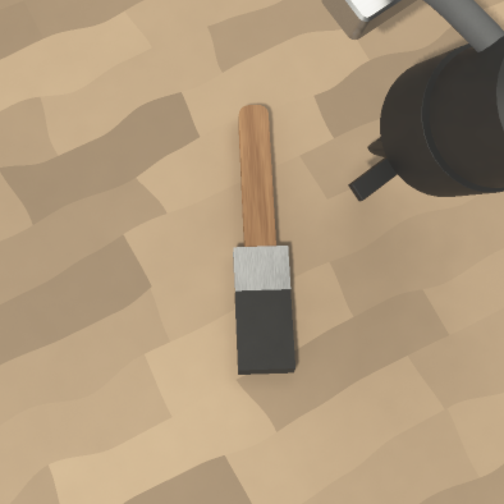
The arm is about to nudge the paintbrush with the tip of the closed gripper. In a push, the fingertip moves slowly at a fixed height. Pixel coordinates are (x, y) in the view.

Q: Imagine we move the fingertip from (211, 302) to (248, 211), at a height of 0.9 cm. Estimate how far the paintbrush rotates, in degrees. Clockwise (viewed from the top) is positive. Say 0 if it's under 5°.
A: 0
